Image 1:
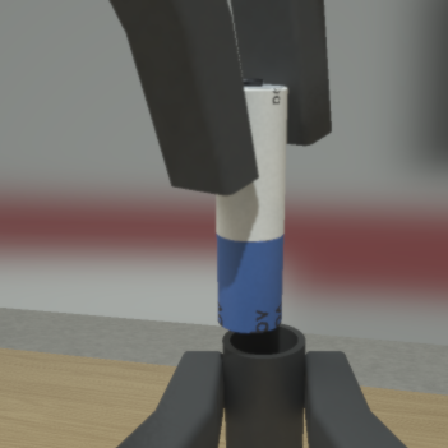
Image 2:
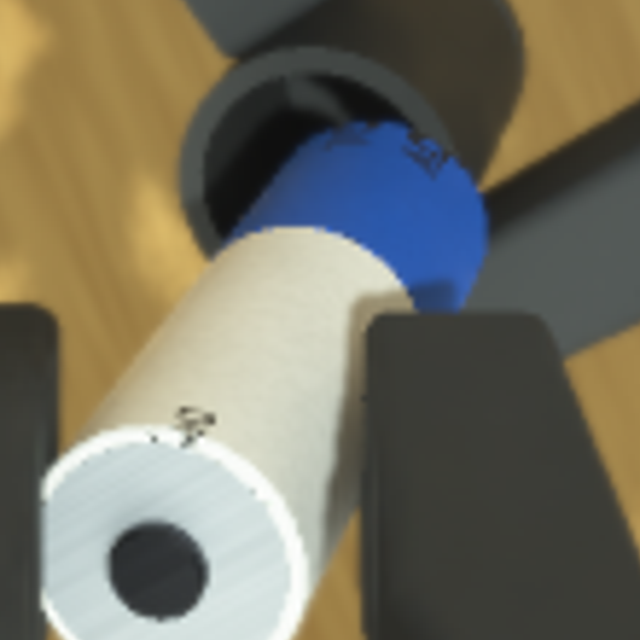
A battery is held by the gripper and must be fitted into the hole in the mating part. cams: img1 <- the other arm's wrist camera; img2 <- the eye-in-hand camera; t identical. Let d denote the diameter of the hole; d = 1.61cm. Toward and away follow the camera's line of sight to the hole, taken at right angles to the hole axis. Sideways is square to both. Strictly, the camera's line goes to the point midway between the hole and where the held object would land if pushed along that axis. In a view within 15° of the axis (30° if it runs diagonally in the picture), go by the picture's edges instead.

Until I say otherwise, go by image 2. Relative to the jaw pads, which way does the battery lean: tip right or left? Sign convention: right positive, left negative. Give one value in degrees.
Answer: 14
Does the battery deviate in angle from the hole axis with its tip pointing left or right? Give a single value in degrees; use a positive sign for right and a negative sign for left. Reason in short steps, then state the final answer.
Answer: Tip at (378, 224)
50 mm back along its center line: (161, 565)
If it were straight, that would be at (189, 568)
The difference has a component of 25.7 px left
At about 20.58 px/mm, that's 25.7 / 20.58 = 1.2 mm
Its back end leans asin(1.2 / 50) = 1° that way, so its tip points right
Answer: 1
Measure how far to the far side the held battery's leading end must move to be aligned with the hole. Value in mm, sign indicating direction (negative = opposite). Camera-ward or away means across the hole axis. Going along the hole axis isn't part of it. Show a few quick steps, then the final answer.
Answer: Image 2: tip at (378, 224), hole at (318, 186)
Image 1: tip at (249, 321), hole at (263, 339)
Let g be the gap along the axis, d the offset away from image 2's camera, and s the offset to the right in image 2
s ≈ 4.7 mm
In image 2 it looks 0.0 mm out along the axis: 0.38 g + 0.92 d - 0.03 s = 0.0
In image 1 it looks 4.0 mm out along the axis: 0.9 g + 0.4 d - 0.18 s = 4.0
Solving: g = 6.5 mm, d = -2.5 mm
Answer: 2.5
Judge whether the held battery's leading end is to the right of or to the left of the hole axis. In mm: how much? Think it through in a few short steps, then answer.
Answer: Tip at (378, 224), hole at (318, 186)
Gap along the axis ≈ 6.5 mm
Pushed straight in, it lands at (396, 192)
Its miss has a component of 70.2 px right
Scale that way ≈ 14.99 px/mm
Offset = 70.2 / 14.99 = 4.7 mm
Answer: Right, 4.7 mm
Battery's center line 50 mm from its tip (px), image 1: (251, 86)
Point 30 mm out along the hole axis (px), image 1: (263, 214)
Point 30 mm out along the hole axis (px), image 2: (212, 355)
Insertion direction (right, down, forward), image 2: [0.22, -0.28, 0.93]
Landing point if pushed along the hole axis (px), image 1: (250, 347)
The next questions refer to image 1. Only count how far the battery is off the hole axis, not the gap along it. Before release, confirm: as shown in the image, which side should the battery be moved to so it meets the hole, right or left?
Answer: Right
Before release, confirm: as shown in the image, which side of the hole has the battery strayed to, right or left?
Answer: Left
